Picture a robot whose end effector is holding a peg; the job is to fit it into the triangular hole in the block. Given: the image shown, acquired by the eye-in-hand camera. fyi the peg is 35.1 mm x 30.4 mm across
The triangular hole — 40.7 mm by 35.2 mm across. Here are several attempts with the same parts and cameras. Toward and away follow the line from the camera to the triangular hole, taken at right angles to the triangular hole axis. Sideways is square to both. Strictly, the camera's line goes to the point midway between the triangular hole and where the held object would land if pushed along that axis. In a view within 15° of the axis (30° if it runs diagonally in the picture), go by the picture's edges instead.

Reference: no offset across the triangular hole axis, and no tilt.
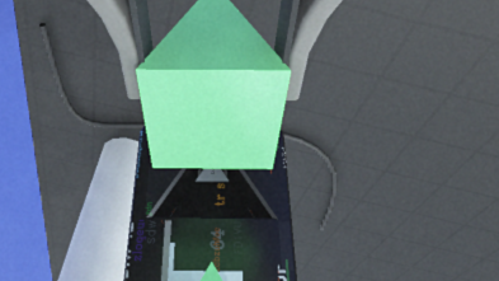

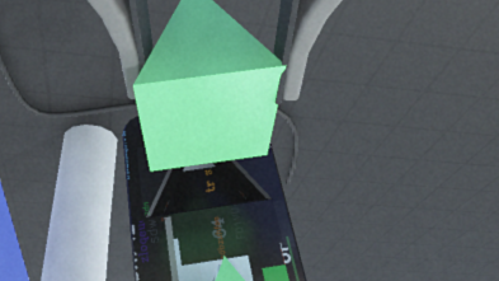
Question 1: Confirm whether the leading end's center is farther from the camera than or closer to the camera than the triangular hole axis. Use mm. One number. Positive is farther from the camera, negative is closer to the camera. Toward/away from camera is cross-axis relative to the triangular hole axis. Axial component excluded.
-0.1
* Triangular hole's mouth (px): (203, 175)

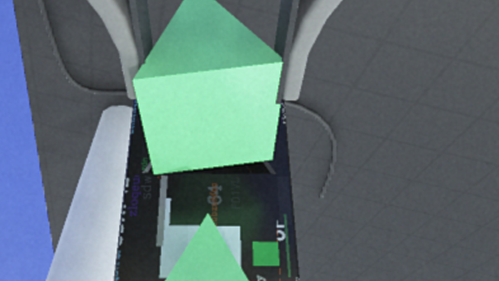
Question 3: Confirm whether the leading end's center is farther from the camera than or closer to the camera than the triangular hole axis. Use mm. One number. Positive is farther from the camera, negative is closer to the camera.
-8.8
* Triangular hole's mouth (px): (209, 140)

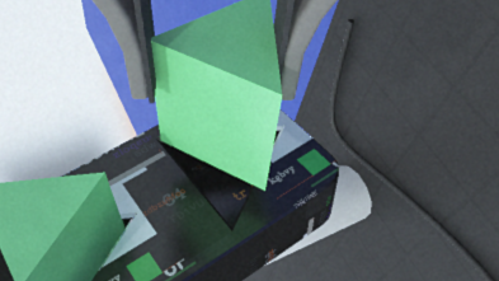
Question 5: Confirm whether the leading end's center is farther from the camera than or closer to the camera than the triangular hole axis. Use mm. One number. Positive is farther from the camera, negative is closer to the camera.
-0.1
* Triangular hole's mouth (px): (223, 161)

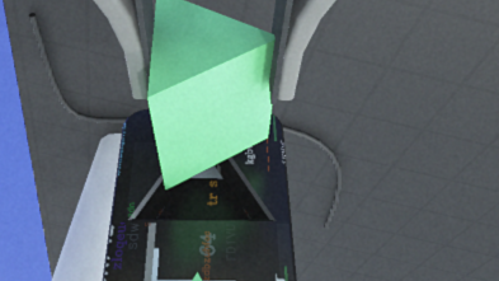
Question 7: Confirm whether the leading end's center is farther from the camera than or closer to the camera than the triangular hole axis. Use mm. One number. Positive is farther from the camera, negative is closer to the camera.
9.4
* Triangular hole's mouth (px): (202, 182)

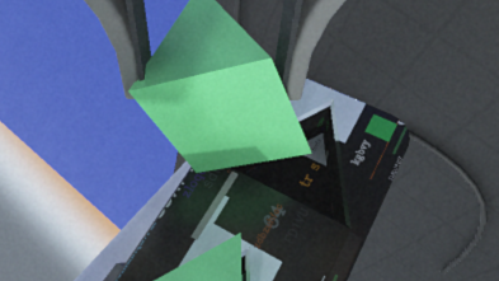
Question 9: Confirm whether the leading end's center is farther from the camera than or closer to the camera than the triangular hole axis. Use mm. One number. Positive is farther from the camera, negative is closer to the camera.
3.3
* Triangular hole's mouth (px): (299, 159)

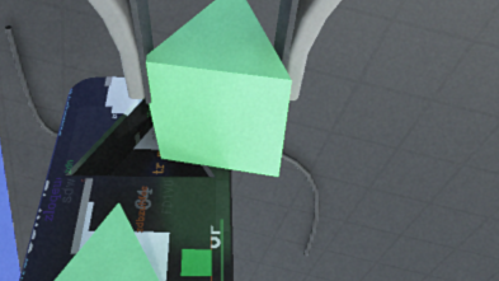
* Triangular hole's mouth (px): (144, 142)

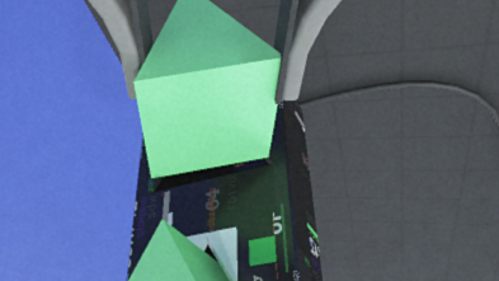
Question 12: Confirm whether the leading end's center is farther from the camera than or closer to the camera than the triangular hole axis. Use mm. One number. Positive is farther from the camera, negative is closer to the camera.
-7.0
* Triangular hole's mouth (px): (207, 146)
